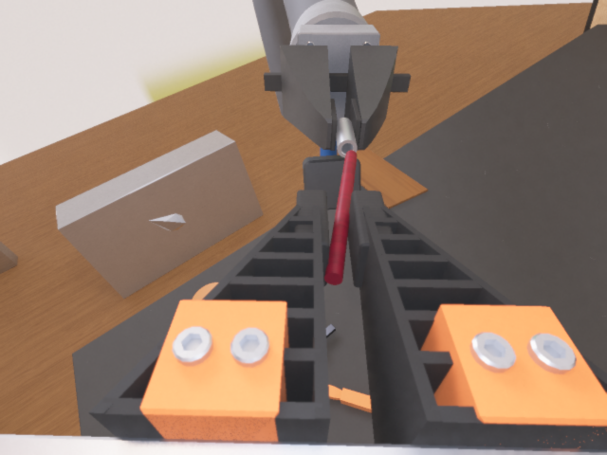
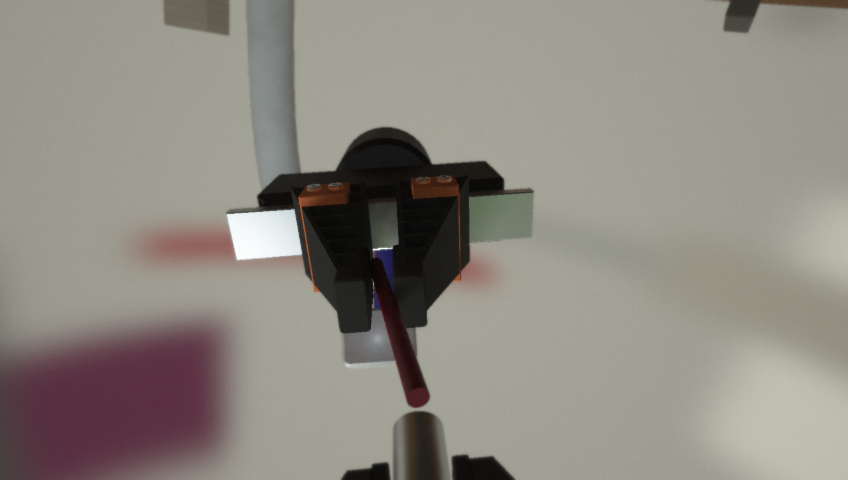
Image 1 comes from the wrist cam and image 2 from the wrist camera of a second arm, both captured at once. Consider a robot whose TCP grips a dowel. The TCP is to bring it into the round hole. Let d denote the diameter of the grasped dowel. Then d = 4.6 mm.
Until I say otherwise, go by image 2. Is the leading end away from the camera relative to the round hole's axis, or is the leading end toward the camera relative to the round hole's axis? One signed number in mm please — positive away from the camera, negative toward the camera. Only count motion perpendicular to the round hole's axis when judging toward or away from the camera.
3
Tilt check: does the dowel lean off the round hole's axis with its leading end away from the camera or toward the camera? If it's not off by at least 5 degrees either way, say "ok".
ok
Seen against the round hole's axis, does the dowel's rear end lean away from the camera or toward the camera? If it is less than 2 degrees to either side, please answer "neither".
neither
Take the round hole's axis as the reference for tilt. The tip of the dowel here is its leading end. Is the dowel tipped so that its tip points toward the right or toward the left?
Its tip points toward the right.
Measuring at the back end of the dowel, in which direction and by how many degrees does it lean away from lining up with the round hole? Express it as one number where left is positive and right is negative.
+9°
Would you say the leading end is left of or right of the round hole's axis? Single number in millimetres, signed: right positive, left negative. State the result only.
0
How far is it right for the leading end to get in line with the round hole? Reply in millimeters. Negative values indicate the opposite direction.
0
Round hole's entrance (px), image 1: (347, 149)
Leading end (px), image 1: (351, 155)
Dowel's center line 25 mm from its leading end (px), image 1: (346, 188)
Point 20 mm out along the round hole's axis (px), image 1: (351, 173)
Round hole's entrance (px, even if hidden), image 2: (418, 430)
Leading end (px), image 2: (418, 398)
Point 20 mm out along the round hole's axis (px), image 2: (412, 356)
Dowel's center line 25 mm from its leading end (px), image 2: (396, 329)
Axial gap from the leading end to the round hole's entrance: 11 mm
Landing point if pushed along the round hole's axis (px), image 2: (421, 442)
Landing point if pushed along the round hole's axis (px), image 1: (349, 143)
